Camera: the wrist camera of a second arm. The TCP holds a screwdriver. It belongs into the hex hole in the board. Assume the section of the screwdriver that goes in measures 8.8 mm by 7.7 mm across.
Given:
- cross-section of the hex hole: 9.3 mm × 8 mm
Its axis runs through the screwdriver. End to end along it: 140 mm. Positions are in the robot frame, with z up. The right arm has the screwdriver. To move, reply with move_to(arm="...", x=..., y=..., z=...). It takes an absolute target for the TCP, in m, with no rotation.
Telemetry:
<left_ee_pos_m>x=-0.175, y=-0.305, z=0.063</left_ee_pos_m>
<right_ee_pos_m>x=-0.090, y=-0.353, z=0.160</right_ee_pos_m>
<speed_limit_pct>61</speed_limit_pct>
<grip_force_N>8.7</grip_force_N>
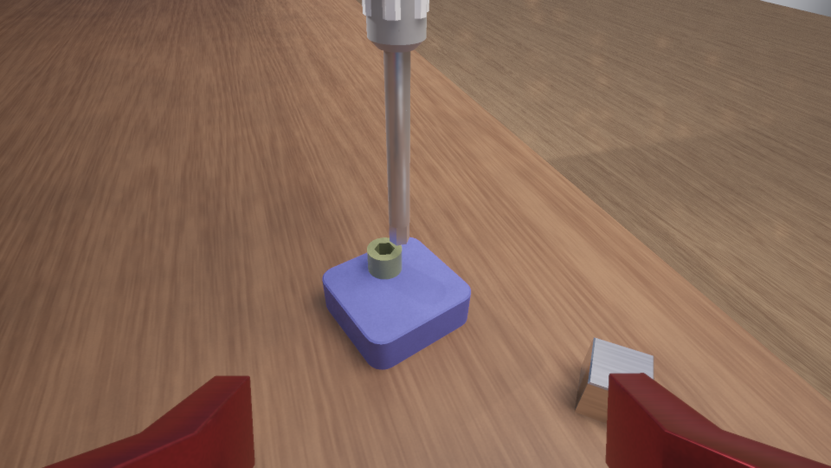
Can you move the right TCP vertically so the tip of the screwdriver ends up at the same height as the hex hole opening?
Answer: move_to(arm="right", x=-0.090, y=-0.353, z=0.152)
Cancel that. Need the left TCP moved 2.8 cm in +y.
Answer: move_to(arm="left", x=-0.175, y=-0.277, z=0.063)
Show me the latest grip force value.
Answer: 8.7 N
